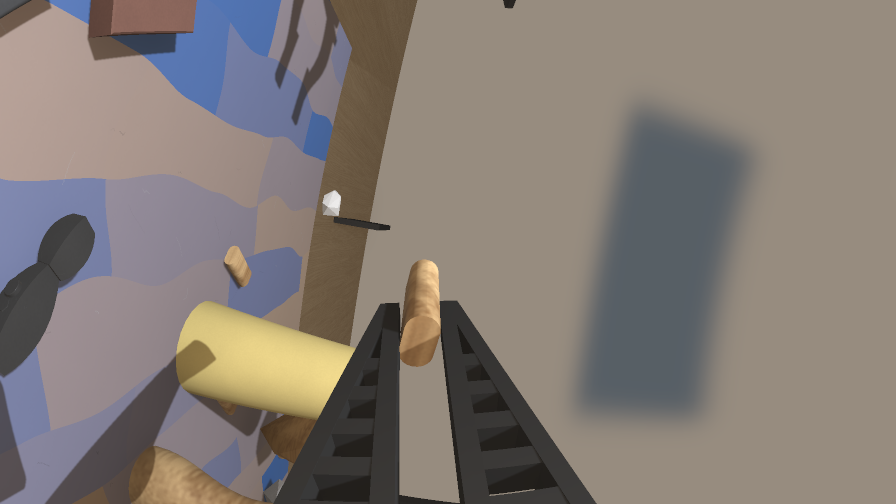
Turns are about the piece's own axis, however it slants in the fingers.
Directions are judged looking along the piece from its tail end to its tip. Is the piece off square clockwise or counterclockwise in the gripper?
clockwise

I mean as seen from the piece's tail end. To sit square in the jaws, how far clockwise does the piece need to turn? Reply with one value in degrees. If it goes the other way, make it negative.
-15.6

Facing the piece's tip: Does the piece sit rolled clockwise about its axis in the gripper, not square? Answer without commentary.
no

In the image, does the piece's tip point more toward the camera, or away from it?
away

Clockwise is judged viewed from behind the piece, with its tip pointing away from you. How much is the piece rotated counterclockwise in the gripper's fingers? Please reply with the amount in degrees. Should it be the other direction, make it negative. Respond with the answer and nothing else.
-15.6
